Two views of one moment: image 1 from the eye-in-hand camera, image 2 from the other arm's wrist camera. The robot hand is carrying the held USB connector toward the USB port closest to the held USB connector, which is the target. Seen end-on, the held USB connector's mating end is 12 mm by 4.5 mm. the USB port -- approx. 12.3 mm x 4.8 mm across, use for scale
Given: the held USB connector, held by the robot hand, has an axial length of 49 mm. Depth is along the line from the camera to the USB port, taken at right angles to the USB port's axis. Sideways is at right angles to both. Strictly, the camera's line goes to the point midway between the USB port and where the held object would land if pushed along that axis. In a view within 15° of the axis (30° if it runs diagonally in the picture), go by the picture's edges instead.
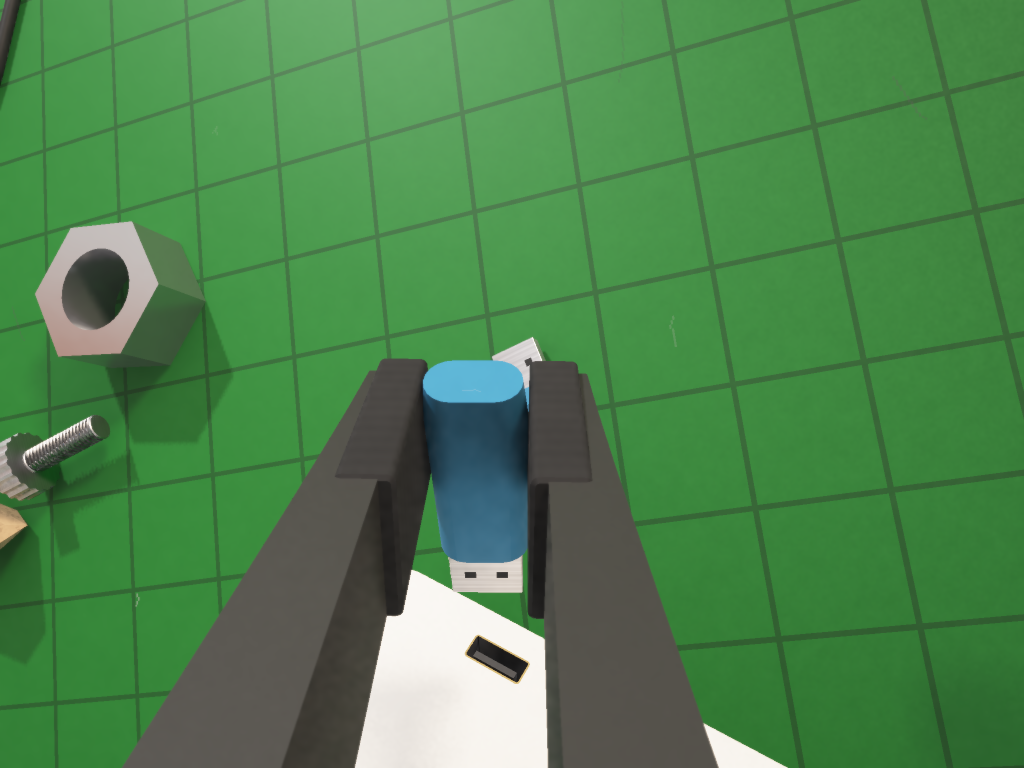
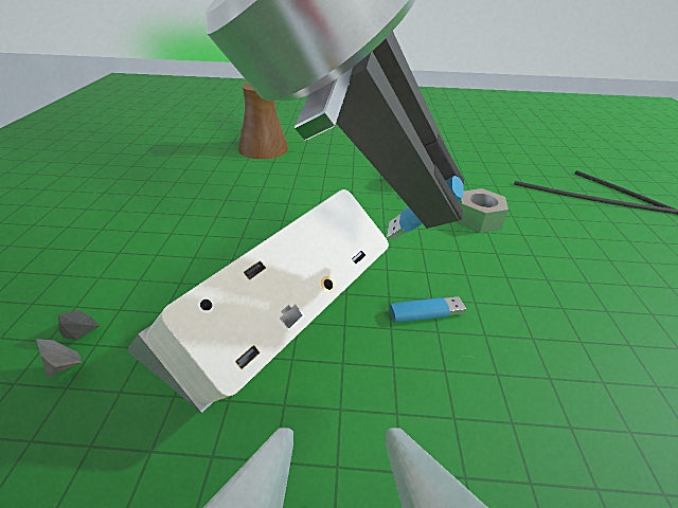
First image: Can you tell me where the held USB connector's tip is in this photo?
[488, 581]

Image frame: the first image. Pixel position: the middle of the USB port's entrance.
[497, 658]

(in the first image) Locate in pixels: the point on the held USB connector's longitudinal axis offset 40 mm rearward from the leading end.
[476, 427]

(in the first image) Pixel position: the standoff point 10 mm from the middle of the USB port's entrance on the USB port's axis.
[496, 636]

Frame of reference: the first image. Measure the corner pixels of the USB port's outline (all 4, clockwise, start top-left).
[477, 635], [528, 663], [517, 683], [465, 654]

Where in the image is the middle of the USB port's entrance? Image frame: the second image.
[358, 257]

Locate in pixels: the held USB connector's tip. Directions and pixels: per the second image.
[390, 231]

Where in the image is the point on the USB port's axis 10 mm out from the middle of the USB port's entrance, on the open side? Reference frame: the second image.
[368, 250]

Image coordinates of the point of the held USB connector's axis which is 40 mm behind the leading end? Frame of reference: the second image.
[443, 196]

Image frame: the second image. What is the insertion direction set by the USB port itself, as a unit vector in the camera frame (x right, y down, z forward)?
[-0.52, 0.39, 0.76]

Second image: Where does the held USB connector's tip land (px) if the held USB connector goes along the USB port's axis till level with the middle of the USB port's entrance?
[356, 254]

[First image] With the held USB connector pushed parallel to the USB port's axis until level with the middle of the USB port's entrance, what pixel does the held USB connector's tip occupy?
[491, 668]

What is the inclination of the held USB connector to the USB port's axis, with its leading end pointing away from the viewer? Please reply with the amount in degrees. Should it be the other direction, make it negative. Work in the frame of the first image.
-1

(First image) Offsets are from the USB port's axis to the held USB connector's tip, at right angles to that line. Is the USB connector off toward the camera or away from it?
toward

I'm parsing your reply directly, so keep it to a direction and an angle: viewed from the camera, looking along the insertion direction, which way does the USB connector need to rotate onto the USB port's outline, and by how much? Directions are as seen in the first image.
clockwise 29°

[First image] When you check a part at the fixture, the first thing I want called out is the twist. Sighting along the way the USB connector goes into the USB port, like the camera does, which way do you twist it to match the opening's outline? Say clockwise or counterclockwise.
clockwise

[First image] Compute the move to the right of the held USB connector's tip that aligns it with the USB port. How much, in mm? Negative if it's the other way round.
1

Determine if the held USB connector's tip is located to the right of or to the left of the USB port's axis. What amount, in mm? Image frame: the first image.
Left, 1 mm
